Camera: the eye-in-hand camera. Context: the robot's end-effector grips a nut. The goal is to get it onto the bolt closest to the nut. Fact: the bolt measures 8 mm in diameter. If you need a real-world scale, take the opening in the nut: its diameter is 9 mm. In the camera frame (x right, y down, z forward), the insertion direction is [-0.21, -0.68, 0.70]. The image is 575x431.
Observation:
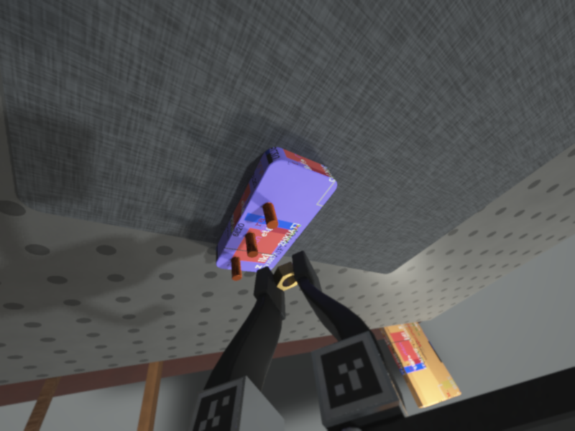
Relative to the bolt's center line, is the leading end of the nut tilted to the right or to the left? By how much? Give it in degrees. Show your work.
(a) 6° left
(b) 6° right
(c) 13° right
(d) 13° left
Leading end at (284, 271)
10 mm back along its center line: (292, 286)
If it were straight, that would be at (288, 288)
The difference has a component of 4.6 px to the right
At about 1.99 px/mm, that's 4.6 / 1.99 = 2.3 mm
Its rear end leans asin(2.3 / 10) = 13° that way, so its leading end points to the left
=> d

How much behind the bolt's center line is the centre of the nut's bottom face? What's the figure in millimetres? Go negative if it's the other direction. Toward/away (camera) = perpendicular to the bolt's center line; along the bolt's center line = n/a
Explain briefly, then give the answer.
Leading end at (284, 271), bolt at (272, 225)
Gap along the axis ≈ 30.6 mm
Pushed straight on, it lands at (273, 228)
Its miss has a component of 3.9 px away from the viewer
Scale that way ≈ 1.05 px/mm
Offset = 3.9 / 1.05 = 3.7 mm
=> 3.7
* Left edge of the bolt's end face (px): (266, 226)
